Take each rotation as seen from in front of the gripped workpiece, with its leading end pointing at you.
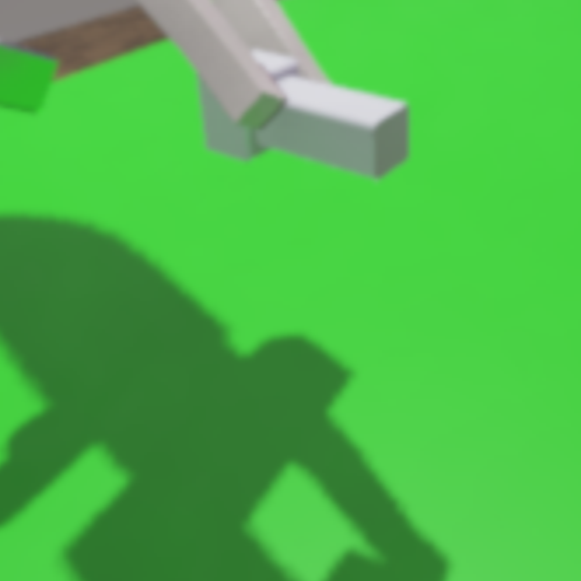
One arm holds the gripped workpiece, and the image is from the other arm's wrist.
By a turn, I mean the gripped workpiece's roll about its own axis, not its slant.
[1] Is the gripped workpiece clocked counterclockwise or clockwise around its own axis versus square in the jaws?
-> counterclockwise
